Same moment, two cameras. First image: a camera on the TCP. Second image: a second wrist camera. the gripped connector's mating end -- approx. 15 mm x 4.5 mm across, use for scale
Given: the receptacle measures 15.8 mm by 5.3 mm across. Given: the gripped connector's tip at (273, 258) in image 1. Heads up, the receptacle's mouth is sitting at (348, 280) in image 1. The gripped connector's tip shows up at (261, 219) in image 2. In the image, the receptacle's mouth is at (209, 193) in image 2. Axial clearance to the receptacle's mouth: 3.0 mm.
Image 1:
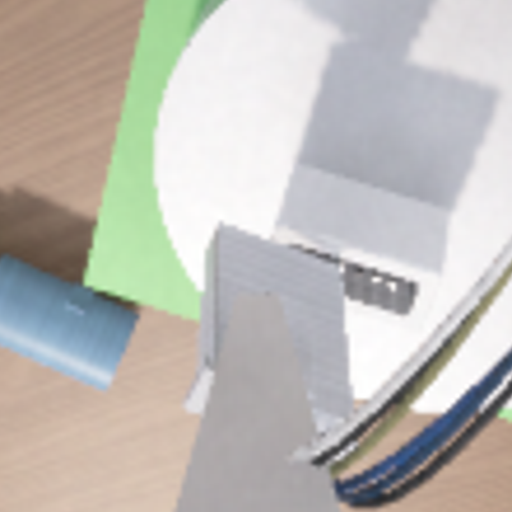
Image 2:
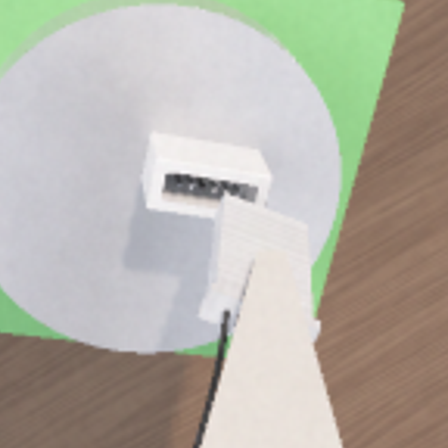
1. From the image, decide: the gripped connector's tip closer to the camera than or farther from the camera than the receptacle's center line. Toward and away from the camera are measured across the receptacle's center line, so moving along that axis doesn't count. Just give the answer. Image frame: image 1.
Closer

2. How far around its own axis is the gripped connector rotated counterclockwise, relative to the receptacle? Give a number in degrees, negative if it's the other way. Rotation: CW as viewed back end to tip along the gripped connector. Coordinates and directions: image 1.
-9

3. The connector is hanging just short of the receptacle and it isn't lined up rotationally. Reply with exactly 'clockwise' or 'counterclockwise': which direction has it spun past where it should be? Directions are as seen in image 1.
clockwise

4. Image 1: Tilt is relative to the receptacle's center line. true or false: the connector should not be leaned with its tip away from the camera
true

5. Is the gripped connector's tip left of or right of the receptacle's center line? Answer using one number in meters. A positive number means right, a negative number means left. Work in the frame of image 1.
-0.0087

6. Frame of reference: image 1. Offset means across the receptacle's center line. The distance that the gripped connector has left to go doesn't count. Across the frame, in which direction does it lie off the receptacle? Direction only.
left

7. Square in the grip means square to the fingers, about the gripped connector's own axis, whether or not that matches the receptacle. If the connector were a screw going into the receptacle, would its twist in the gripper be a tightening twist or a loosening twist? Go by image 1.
It would be a tightening twist of 24 degrees.

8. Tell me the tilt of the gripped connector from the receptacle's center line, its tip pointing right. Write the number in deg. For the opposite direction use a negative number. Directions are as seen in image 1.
-9

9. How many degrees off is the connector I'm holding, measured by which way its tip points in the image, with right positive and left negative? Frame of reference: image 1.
-9°

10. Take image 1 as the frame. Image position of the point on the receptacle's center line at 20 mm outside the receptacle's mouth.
(322, 397)

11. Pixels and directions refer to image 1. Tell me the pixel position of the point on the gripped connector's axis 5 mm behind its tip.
(273, 282)

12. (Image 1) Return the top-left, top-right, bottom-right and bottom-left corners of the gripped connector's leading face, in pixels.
(218, 218), (343, 266), (326, 298), (203, 251)

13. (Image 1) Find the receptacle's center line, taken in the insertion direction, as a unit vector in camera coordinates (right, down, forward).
[0.20, -0.54, 0.82]

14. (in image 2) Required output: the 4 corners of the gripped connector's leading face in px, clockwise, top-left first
(225, 192), (308, 224), (297, 245), (214, 213)

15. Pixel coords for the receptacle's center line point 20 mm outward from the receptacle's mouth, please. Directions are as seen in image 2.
(226, 246)

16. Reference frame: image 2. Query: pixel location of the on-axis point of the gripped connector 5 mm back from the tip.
(261, 234)

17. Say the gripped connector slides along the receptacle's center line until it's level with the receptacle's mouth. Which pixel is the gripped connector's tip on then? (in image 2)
(258, 211)

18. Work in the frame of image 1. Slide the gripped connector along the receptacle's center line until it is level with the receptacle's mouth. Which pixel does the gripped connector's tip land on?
(277, 243)
